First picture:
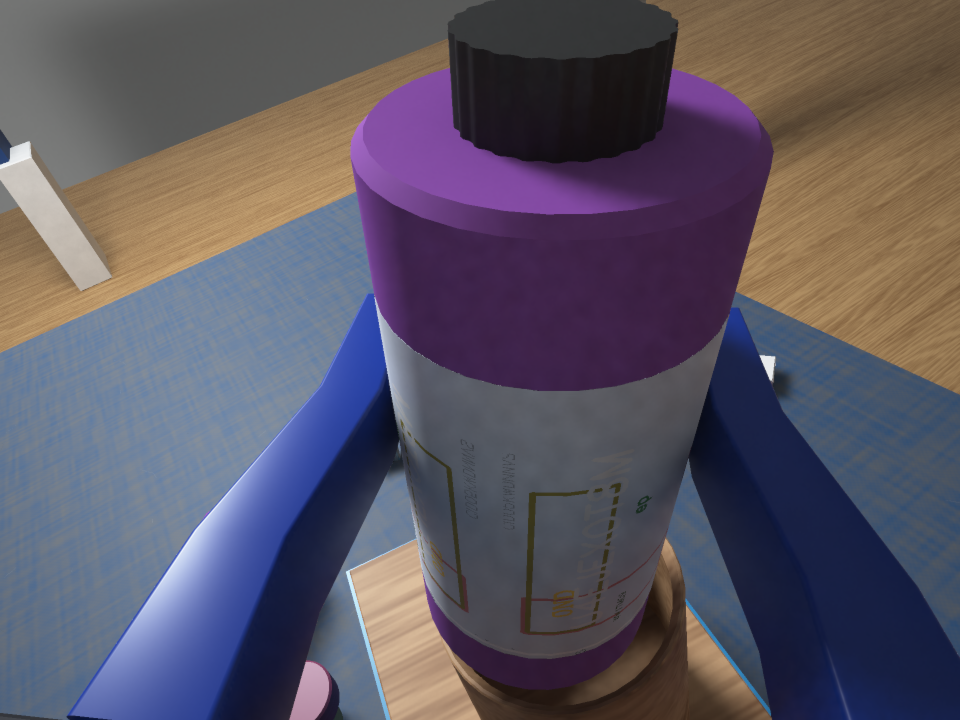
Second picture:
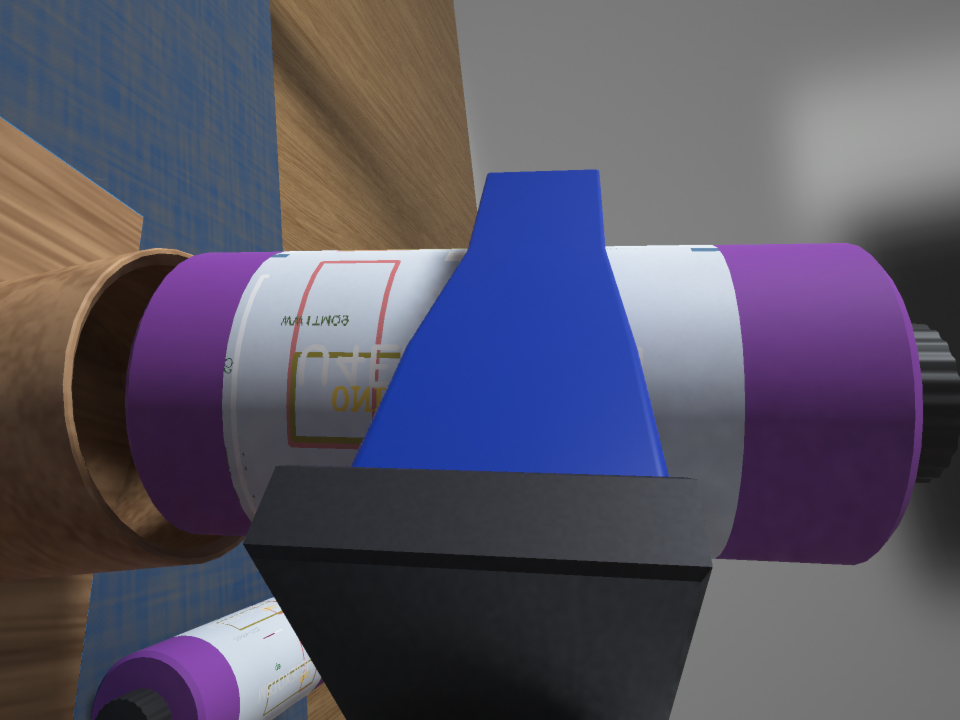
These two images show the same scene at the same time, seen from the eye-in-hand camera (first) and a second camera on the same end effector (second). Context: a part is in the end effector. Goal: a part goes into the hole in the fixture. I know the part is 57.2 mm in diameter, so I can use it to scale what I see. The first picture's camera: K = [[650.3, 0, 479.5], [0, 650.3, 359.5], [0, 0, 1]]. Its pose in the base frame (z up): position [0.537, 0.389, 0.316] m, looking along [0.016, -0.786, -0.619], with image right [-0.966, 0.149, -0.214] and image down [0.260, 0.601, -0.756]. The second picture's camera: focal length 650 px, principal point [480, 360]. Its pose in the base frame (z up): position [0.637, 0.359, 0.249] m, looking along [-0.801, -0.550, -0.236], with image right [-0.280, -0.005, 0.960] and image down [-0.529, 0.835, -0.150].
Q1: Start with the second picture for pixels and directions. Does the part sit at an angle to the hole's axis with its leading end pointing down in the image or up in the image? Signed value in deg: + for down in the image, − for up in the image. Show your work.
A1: Leading end at [211, 391]
50 mm back along its center line: [447, 395]
If it were straight, that would be at [438, 355]
The difference has a component of 41.7 px down in the image
At about 5.15 px/mm, that's 41.7 / 5.15 = 8.1 mm
Its rear end leans asin(8.1 / 50) = 9° that way, so its leading end points up in the image
So: -9

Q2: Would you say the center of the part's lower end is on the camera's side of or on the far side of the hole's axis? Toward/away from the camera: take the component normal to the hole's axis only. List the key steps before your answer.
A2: The second picture: leading end at [211, 391], hole at [199, 402]
The first picture: leading end at [534, 580], hole at [555, 584]
Let g be the gap along the axis, d the offset away from the second picture's camera, and s the offset downward in the second picture
s ≈ -1.8 mm
In the second picture it looks 2.5 mm out along the axis: 0.8 g + 0.6 d = 2.5
In the first picture it looks -5.1 mm across the axis (right is positive): 0.81 d + 0.58 s = -5.1
Solving: g = 6.9 mm, d = -5.0 mm
So: Camera's side
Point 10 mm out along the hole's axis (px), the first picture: [550, 564]
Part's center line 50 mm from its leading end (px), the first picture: [540, 459]
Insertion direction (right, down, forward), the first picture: [0.21, 0.76, 0.62]
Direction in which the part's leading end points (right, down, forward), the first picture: [0.03, 0.74, 0.67]
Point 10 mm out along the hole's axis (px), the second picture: [239, 396]
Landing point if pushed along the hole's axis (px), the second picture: [183, 396]
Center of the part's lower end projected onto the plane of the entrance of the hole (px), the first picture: [538, 593]
